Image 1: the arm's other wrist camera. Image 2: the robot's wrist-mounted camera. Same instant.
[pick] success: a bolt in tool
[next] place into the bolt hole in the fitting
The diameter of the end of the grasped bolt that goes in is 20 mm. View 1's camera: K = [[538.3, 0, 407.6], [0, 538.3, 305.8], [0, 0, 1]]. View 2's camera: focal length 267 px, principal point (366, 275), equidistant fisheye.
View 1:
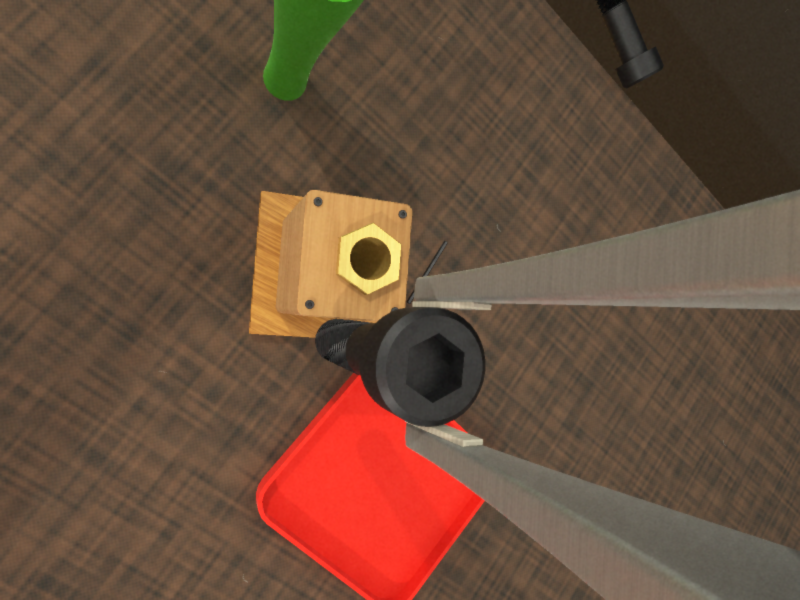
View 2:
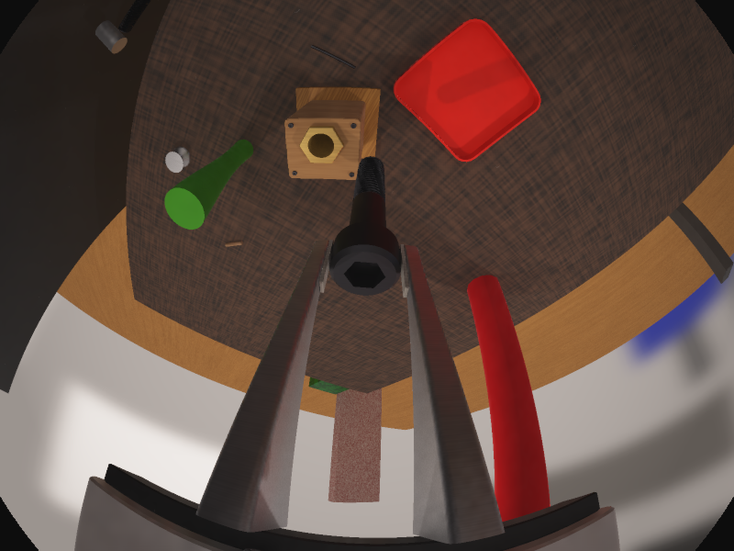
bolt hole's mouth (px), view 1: (370, 258)
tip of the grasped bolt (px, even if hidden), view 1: (335, 340)
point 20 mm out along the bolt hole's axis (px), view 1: (383, 255)
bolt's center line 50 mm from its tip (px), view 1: (366, 348)
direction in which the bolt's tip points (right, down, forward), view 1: [-0.35, 0.00, 0.94]
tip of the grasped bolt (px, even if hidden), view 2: (371, 167)
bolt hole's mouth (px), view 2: (320, 145)
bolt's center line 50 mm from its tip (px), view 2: (369, 199)
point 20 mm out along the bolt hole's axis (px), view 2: (315, 155)
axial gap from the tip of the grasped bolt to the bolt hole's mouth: 5 mm
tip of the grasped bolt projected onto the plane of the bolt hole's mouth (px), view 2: (371, 165)
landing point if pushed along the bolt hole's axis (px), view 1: (333, 339)
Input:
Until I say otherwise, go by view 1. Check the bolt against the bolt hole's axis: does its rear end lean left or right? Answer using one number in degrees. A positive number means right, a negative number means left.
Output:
0
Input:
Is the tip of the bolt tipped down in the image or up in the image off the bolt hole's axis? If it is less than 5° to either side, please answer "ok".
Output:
ok
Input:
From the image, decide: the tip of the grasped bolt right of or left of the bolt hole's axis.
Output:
left
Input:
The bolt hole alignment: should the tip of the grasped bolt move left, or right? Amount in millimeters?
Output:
right, 18 mm
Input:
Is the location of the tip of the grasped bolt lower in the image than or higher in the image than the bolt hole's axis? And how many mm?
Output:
lower, 38 mm
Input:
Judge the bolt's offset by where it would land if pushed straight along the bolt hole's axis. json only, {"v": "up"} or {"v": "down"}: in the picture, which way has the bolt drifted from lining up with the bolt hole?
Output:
{"v": "down"}
